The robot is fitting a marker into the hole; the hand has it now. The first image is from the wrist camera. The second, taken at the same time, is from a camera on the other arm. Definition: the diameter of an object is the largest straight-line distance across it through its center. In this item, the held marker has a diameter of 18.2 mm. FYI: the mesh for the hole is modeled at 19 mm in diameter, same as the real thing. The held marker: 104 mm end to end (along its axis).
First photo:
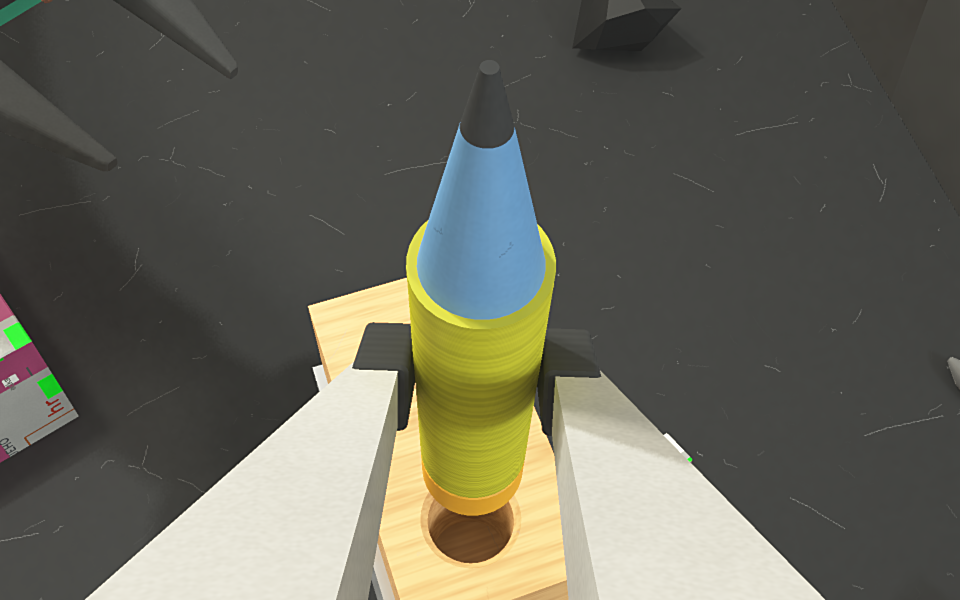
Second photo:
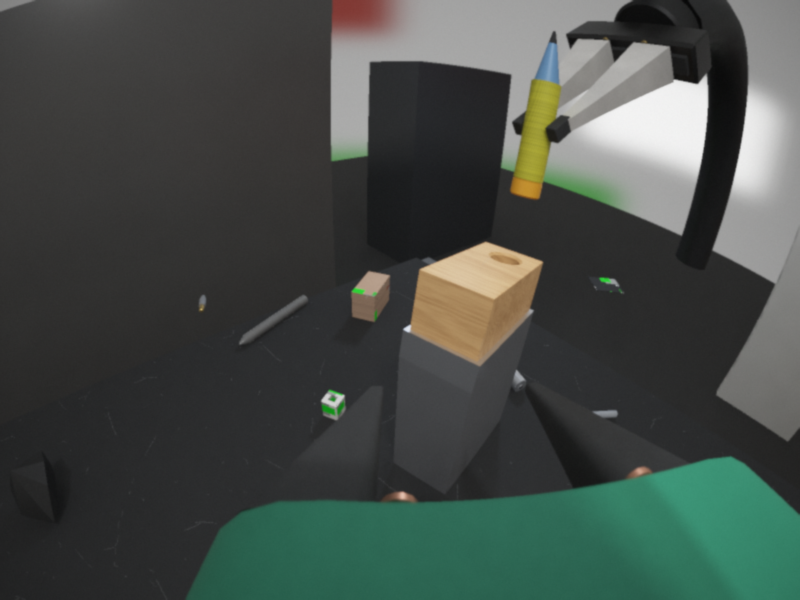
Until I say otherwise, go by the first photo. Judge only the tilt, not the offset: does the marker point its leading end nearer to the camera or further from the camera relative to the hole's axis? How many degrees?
further, 1 deg
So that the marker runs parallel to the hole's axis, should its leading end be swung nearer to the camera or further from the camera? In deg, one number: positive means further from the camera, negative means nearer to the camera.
-1
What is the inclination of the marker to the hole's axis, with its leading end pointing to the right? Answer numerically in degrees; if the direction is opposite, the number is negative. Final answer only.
0
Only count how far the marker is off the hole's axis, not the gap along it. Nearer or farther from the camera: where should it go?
farther
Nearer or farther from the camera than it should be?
nearer
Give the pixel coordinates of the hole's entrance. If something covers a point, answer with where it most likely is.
[470, 518]
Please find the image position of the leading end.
[472, 468]
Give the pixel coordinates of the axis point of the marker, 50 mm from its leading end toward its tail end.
[477, 340]
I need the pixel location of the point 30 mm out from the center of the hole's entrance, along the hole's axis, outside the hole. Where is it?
[472, 466]
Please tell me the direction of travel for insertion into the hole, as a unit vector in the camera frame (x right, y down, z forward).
[-0.02, 0.52, 0.86]
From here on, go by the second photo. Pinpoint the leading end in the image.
[524, 195]
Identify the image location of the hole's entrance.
[505, 258]
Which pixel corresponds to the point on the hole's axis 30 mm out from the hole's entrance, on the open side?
[516, 211]
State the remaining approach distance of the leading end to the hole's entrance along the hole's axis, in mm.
40.3 mm
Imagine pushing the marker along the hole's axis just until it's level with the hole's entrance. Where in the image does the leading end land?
[510, 257]
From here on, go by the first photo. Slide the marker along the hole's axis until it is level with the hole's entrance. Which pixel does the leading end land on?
[470, 538]
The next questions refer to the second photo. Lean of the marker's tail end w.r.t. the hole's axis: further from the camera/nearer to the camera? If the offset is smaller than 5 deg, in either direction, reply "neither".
neither
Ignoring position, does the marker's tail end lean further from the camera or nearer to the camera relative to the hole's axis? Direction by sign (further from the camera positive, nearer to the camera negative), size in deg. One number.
1
